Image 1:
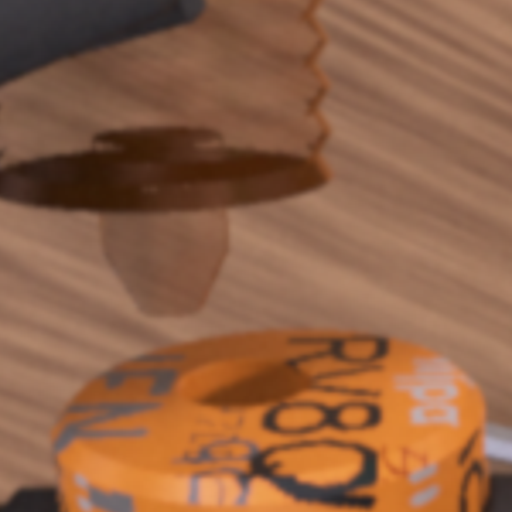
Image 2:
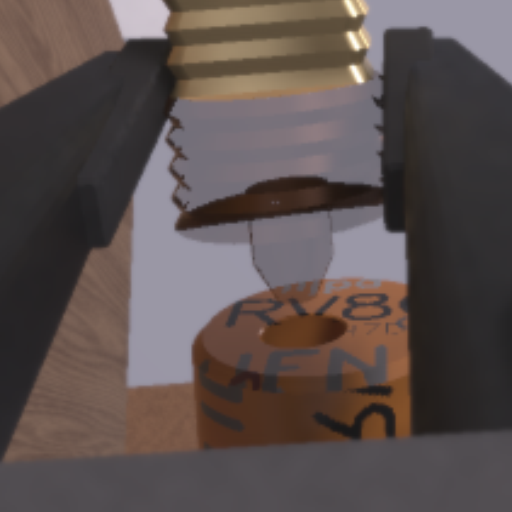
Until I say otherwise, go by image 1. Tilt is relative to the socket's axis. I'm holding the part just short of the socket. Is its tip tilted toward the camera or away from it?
Toward the camera.
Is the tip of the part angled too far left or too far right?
Too far left
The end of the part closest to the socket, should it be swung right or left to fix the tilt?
It should be swung right.
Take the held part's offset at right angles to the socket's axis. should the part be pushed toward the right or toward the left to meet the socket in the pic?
toward the right
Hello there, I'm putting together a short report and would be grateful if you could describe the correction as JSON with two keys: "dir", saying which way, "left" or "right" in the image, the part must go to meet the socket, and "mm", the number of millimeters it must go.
{"dir": "right", "mm": 5.3}
